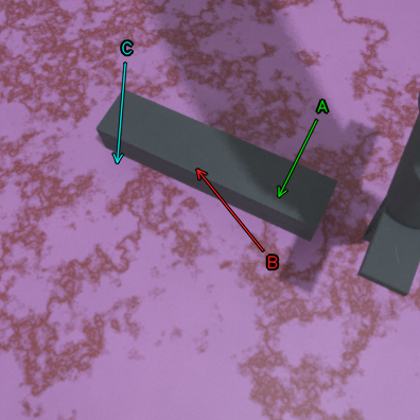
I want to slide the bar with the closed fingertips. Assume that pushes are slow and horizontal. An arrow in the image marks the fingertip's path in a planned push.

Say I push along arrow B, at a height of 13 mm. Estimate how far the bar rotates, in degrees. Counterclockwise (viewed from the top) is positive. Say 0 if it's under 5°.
0
